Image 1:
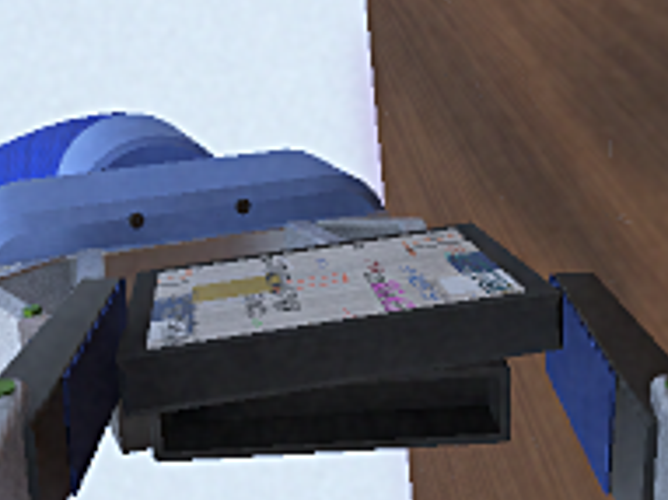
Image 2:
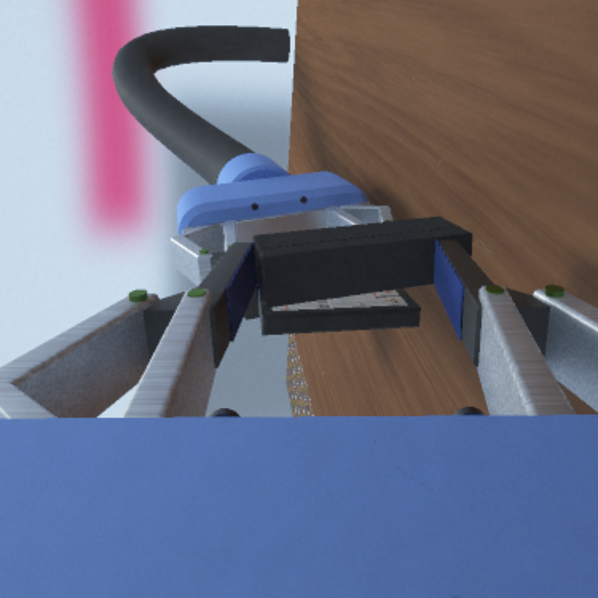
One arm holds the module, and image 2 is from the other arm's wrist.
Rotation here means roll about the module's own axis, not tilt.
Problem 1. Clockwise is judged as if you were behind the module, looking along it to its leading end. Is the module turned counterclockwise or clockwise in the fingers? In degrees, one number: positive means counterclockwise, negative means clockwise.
7
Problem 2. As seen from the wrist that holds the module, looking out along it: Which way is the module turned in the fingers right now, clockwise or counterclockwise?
counterclockwise
